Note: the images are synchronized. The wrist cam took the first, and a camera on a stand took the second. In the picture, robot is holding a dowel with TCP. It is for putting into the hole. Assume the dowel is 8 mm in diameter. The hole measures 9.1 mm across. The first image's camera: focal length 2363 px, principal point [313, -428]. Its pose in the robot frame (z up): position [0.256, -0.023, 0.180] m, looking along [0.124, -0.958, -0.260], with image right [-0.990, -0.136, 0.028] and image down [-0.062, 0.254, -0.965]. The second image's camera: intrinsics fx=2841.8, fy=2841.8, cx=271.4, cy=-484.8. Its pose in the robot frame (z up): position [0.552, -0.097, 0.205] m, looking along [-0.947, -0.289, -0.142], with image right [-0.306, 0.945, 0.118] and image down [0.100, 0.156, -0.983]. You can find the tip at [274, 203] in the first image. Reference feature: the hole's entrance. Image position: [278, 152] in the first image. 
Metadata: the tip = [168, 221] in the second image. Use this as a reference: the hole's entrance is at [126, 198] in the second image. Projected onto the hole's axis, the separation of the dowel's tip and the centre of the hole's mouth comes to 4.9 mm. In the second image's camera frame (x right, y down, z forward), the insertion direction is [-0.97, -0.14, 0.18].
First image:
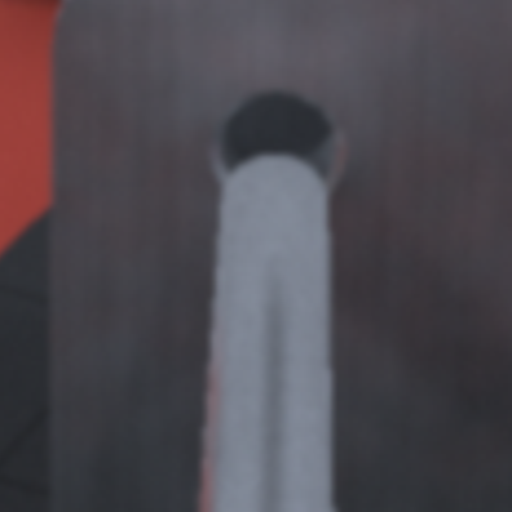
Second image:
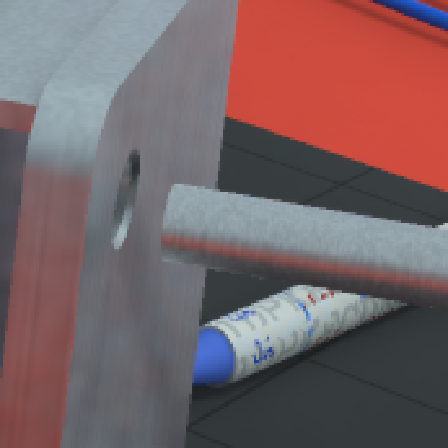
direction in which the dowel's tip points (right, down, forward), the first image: [0.00, -0.25, 0.97]
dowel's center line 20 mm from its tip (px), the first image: [270, 353]
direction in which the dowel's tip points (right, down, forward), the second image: [-0.98, -0.13, 0.16]
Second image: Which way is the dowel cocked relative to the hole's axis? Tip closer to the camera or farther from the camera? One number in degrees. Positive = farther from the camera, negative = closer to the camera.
-1
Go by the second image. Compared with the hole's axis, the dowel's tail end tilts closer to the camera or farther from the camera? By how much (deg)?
1° farther
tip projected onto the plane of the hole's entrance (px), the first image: [277, 171]
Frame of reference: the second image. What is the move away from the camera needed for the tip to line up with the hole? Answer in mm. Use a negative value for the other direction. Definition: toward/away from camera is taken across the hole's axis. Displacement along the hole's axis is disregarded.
-0.6
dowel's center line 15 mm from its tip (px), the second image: [307, 245]
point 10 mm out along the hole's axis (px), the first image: [272, 219]
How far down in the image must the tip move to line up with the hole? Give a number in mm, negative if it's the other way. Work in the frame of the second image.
-1.5
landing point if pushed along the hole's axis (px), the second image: [124, 213]
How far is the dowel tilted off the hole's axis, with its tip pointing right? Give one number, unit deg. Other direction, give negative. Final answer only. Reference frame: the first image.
-1
